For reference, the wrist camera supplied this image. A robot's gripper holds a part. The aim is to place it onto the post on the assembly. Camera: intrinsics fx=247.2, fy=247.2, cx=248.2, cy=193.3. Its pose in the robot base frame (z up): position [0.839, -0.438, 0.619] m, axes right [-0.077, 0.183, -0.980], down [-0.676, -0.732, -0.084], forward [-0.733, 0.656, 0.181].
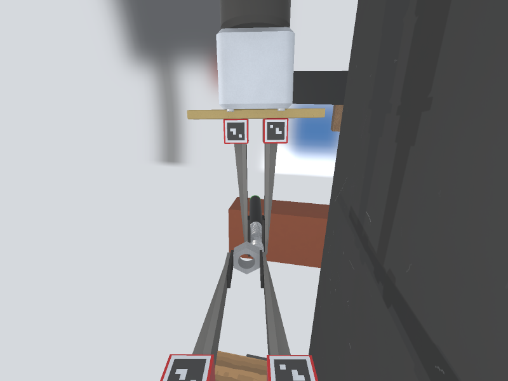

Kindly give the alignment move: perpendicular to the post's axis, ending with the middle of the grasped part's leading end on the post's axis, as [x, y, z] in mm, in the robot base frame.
[-0.2, 1.4, -7.2]

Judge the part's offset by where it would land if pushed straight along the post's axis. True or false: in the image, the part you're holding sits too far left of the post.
True

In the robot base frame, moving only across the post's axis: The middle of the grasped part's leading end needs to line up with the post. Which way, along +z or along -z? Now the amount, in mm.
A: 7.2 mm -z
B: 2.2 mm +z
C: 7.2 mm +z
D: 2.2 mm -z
A

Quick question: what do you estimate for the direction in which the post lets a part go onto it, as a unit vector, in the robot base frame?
[-0.49, 0.85, 0.18]

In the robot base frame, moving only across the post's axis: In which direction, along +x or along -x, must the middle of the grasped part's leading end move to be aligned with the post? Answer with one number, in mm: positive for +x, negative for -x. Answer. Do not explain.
-0.2

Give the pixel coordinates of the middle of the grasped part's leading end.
(246, 253)

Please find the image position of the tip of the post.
(256, 252)

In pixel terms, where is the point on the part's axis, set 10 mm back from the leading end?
(246, 261)

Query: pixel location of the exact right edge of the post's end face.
(263, 252)

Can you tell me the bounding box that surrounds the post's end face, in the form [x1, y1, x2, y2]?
[249, 245, 263, 258]

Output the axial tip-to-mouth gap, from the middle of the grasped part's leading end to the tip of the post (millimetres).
2.0 mm

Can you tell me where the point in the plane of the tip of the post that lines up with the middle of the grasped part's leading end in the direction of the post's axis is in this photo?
(246, 252)
